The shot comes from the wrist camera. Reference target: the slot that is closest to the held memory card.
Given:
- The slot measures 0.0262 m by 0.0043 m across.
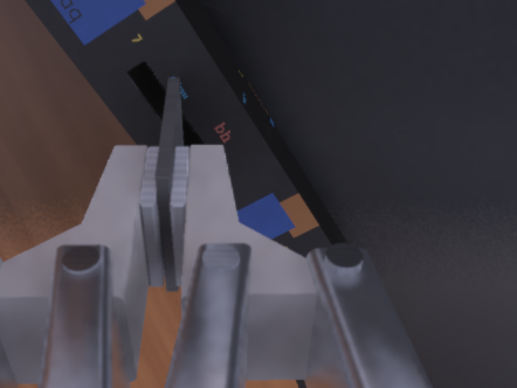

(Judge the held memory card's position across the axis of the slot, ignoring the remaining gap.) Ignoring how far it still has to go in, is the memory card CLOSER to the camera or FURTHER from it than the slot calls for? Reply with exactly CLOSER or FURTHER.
FURTHER
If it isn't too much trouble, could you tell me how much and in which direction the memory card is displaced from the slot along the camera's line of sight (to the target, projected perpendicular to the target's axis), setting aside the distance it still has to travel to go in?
2 mm away from the camera
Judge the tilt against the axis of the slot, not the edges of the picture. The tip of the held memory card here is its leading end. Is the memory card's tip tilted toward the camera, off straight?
Yes.
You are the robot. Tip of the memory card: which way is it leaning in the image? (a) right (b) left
b
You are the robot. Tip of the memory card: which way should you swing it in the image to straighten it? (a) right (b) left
a
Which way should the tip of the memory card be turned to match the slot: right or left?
Right
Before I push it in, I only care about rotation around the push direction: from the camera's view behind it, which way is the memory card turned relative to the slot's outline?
Clockwise
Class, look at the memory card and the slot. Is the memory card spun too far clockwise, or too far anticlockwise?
clockwise
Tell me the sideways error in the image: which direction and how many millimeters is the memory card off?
Right, 1 mm
